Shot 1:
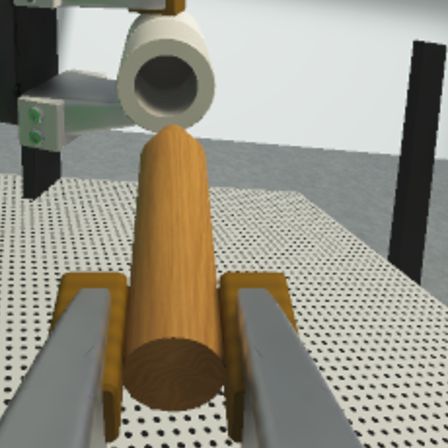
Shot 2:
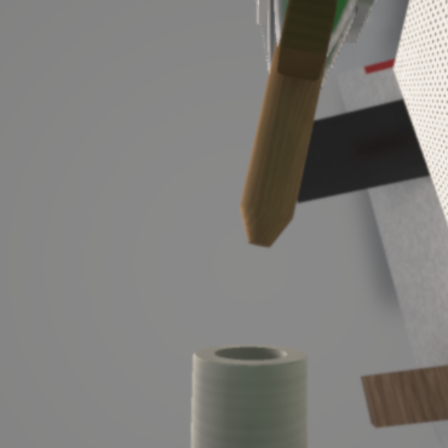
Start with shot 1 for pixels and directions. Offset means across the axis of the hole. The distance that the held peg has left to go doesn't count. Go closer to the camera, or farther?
Closer.

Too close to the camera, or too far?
Too far.

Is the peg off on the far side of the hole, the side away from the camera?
Yes

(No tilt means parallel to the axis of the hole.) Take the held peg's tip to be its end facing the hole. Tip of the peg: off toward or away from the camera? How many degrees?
Toward, 12°

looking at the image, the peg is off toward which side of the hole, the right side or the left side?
the right side

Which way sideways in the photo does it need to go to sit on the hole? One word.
left

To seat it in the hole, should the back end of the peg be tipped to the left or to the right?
right

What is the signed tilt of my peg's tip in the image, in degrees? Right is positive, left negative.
2°

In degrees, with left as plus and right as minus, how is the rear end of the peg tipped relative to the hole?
+2°
